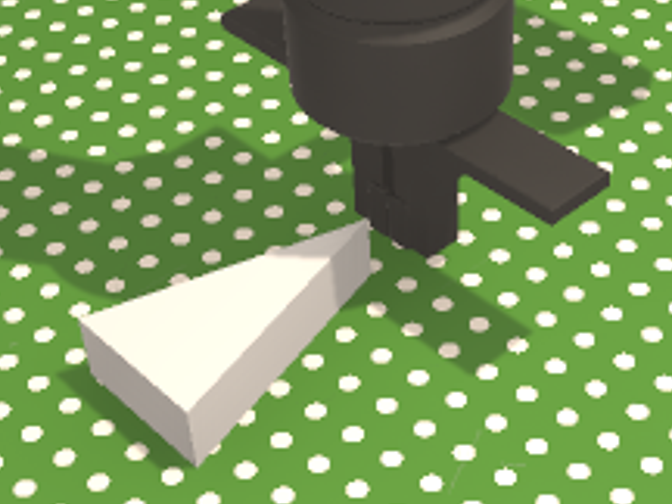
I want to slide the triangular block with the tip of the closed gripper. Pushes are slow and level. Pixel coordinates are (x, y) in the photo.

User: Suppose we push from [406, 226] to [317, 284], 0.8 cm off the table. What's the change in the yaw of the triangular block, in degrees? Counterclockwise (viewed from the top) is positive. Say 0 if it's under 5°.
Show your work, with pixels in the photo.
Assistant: In the photo, it goes mostly left.
The center of mass is at [219, 340]. Projected to the push's height, it's at [220, 347].
The push's line passes through the center of mass.
Pushing left, through the center of mass, slides it with almost no turn.
Answer: 0
